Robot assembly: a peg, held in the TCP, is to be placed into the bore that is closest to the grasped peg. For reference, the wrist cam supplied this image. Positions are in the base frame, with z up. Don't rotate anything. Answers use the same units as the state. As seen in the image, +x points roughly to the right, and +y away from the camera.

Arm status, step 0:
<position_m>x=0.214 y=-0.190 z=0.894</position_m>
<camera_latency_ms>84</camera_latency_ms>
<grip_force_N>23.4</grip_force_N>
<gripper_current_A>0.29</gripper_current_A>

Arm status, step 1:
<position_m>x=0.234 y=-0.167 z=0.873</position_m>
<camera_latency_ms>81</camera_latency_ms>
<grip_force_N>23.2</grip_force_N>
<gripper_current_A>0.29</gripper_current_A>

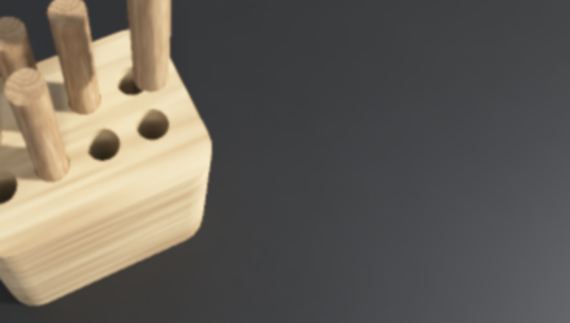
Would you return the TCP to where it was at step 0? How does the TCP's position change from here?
x=-0.020 y=-0.023 z=0.021

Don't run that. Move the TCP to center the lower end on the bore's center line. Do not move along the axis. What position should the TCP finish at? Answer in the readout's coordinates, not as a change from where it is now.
x=0.234 y=-0.167 z=0.873

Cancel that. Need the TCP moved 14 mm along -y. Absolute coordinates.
x=0.234 y=-0.181 z=0.873

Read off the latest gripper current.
0.29 A
